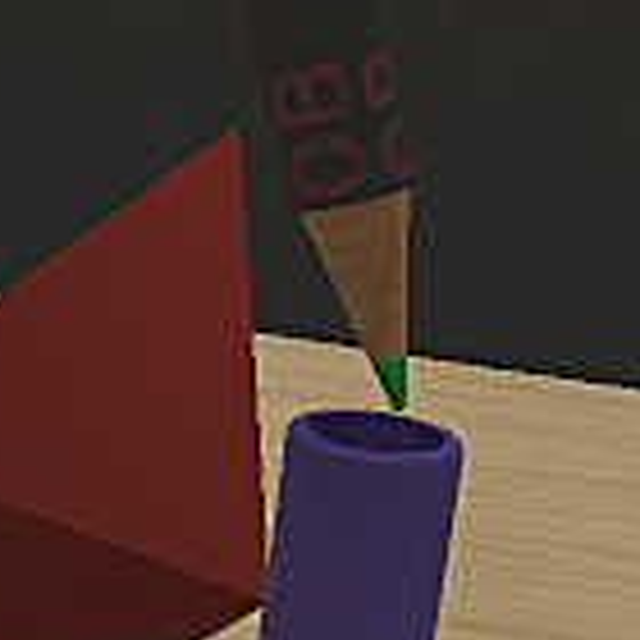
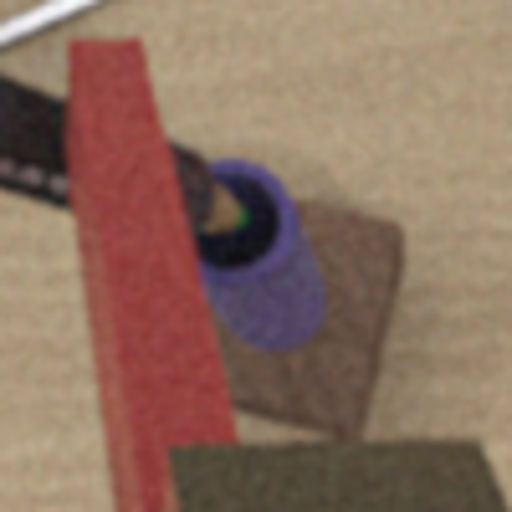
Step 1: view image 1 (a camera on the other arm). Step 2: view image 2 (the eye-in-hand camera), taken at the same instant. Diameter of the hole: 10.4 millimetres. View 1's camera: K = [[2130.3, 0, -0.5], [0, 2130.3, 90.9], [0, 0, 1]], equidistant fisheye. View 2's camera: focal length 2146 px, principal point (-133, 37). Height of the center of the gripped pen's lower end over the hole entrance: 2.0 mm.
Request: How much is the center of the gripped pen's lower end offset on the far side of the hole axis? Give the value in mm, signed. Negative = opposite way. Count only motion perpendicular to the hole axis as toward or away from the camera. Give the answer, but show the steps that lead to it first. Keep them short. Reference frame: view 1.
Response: Bottom at (399, 409), hole at (376, 432)
Gap along the axis ≈ 2.0 mm
Pushed straight in, it lands at (395, 436)
Its miss has a component of 1.4 px towards the camera
Scale that way ≈ 3.61 px/mm
Offset = 1.4 / 3.61 = 0.4 mm
Answer: -0.4
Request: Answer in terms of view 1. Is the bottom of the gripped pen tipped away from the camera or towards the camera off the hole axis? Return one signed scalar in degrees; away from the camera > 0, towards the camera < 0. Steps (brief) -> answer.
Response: If it were straight, the gripped pen would be seen about 75° from end-on
It's seen about 78° from end-on
Its upper end leans 78 - 75 = 3° away from the camera, so its bottom points towards the camera
Answer: -3
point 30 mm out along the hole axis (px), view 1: (427, 25)
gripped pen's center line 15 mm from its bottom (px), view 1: (356, 210)
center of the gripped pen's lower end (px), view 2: (243, 219)
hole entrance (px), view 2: (230, 220)
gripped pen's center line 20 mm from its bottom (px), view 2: (153, 187)
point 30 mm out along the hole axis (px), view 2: (197, 162)
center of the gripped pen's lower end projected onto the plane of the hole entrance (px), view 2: (245, 222)
